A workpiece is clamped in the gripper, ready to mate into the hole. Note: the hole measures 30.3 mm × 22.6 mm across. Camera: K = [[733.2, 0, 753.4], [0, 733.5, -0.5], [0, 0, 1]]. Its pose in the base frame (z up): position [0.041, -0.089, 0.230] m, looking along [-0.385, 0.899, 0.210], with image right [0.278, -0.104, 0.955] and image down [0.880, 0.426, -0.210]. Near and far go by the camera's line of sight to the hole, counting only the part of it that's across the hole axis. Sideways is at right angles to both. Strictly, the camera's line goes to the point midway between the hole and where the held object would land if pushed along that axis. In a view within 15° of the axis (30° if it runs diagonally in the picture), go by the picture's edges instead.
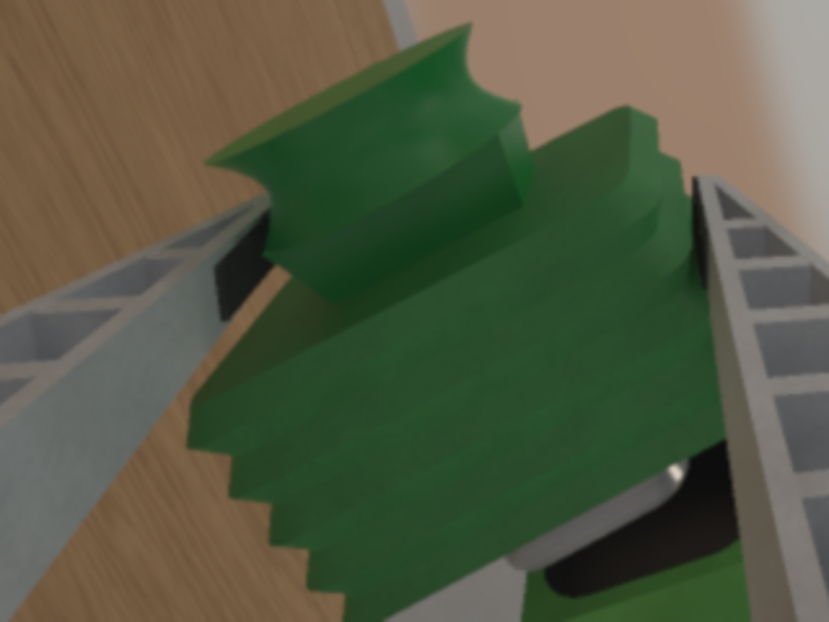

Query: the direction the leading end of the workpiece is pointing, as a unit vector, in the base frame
[0.79, 0.55, 0.27]
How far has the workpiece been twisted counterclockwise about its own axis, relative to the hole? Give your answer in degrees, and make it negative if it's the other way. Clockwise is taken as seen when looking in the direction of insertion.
-1
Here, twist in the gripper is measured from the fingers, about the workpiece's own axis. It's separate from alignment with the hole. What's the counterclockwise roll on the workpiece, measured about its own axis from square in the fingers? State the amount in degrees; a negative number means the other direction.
0
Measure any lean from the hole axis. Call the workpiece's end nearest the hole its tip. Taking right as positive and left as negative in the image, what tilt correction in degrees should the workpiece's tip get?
-14°
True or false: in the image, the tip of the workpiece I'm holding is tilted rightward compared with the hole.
True
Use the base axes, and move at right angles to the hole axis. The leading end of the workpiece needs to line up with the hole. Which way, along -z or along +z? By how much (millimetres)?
+z, 5 mm
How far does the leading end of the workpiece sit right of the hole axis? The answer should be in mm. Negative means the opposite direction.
-5
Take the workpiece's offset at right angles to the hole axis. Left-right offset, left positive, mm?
5 mm
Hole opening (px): [649, 501]
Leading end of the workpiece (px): [604, 477]
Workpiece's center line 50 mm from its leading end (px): [412, 190]
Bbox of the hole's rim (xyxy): [543, 424, 754, 596]
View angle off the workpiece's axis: 53°
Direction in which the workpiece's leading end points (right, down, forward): [0.43, 0.87, 0.24]
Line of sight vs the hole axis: 45°
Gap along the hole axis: 9 mm
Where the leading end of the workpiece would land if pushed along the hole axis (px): [618, 525]
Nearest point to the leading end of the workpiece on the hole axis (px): [635, 453]
